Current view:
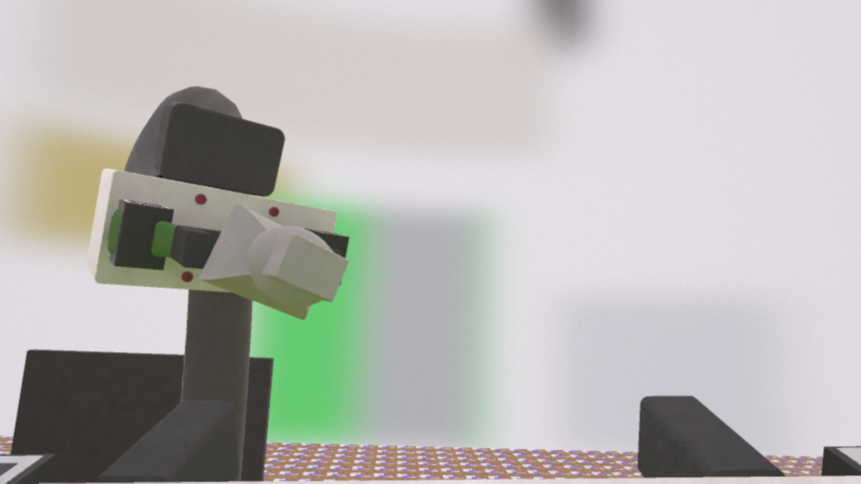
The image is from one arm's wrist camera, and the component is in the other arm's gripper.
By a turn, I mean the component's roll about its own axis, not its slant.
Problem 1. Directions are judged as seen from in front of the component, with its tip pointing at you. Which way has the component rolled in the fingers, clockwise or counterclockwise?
clockwise
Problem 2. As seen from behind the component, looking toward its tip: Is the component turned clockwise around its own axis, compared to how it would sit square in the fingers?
no
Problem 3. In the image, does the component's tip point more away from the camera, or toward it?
toward
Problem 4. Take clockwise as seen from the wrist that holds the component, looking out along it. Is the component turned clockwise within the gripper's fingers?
no
